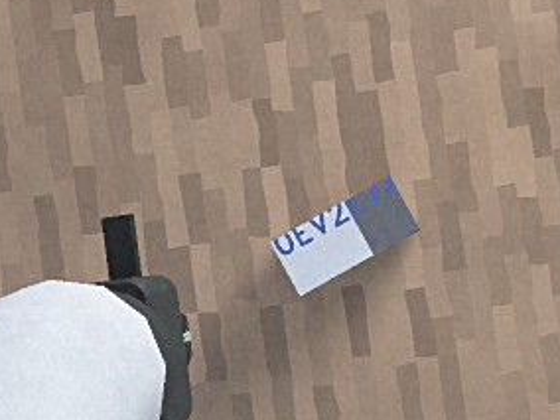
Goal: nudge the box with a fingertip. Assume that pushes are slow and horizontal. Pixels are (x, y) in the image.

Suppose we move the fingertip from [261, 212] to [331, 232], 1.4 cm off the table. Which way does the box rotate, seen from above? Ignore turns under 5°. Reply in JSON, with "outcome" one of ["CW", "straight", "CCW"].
{"outcome": "CCW"}
